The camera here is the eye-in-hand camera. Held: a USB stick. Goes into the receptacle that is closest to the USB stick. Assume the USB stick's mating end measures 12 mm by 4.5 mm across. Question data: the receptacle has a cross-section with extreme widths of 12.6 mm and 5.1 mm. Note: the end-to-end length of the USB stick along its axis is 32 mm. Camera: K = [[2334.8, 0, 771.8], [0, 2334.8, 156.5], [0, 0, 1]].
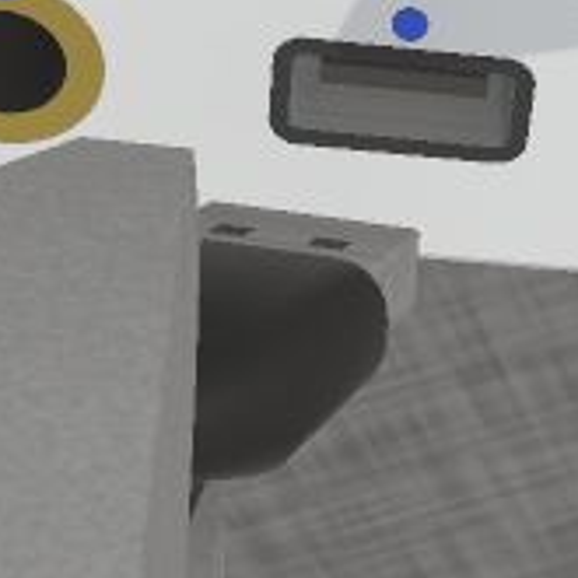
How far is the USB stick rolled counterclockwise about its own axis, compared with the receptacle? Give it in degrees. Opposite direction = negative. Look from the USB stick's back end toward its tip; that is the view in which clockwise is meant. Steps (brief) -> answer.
Across its tip, its midline runs from (309, 292) to (314, 213)
Matched to the receptacle, that would run from (306, 292) to (317, 214)
So it's rolled about 4° counterclockwise
Answer: +4
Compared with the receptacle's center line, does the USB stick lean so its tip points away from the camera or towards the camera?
away
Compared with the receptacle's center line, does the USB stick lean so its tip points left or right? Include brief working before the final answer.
Tip at (312, 253)
10 mm back along its center line: (249, 298)
If it were straight, that would be at (297, 371)
The difference has a component of 54.2 px left
At about 19.99 px/mm, that's 54.2 / 19.99 = 2.7 mm
Its back end leans asin(2.7 / 10) = 16° that way, so its tip points right
Answer: right
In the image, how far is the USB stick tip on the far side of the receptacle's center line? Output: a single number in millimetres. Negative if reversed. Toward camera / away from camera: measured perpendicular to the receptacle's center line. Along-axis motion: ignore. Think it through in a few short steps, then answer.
Tip at (312, 253), receptacle at (402, 101)
Gap along the axis ≈ 9.4 mm
Pushed straight in, it lands at (324, 155)
Its miss has a component of 61.4 px away from the camera
Scale that way ≈ 14.24 px/mm
Offset = 61.4 / 14.24 = 4.3 mm
Answer: +4.3
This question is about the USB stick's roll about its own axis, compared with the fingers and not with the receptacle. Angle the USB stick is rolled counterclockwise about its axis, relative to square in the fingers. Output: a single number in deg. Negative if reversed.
+1
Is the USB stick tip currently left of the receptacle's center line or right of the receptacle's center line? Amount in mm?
4.1 mm left
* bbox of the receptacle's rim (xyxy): [287, 52, 517, 148]
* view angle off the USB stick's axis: 23 deg
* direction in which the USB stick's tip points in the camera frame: [0.12, -0.19, 0.97]
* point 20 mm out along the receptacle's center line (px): (384, 321)
